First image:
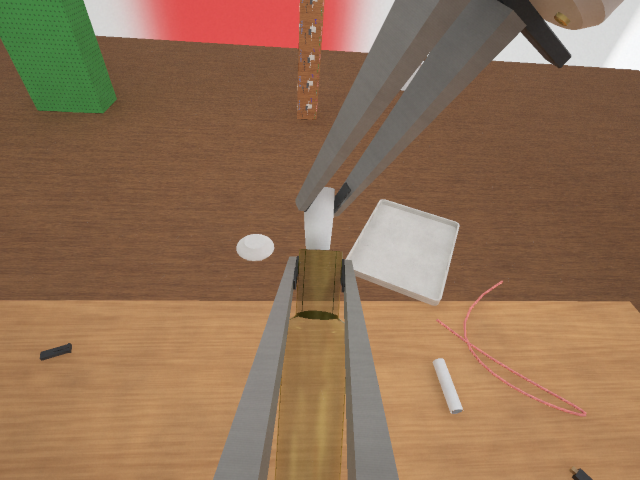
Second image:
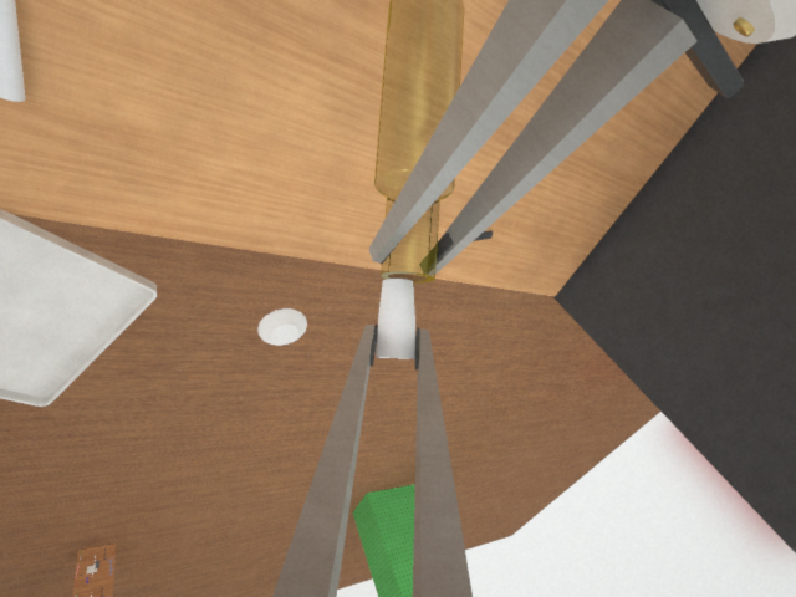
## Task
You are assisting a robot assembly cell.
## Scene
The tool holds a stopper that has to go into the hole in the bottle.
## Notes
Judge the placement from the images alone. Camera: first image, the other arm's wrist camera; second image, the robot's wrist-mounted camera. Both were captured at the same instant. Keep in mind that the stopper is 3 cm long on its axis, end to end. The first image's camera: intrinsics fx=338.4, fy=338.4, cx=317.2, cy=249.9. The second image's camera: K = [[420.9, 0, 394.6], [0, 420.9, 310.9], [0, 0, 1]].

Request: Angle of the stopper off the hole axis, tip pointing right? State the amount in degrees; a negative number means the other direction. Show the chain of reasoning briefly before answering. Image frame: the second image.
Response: Tip at (397, 281)
30 mm back along its center line: (395, 357)
If it were straight, that would be at (392, 356)
The difference has a component of 3.3 px right
At about 2.55 px/mm, that's 3.3 / 2.55 = 1.3 mm
Its rear end leans asin(1.3 / 30) = 2° that way, so its tip points left
Final answer: -2

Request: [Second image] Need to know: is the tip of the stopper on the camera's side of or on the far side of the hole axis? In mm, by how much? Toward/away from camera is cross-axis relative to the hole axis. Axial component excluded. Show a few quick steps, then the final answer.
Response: The second image: tip at (397, 281), hole at (407, 277)
The first image: tip at (317, 249), hole at (321, 250)
Let g be the gap along the axis, d the offset away from the second image's camera, and s the offset to the right in the second image
s ≈ -3.8 mm
In the second image it looks 1.8 mm out along the axis: 0.98 g + 0.2 d = 1.8
In the first image it looks -1.7 mm across the axis (right is positive): -0.63 d - 0.78 s = -1.7
Solving: g = 0.3 mm, d = 7.4 mm
Final answer: Far side, 7.4 mm

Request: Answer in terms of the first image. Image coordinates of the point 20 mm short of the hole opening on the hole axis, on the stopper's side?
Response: (323, 209)

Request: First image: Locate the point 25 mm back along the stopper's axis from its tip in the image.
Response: (319, 200)

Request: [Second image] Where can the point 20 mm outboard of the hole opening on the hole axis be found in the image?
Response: (404, 329)

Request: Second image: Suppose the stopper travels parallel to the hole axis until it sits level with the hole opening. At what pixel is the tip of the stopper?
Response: (397, 280)

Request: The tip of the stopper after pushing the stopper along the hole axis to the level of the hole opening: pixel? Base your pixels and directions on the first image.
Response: (317, 250)
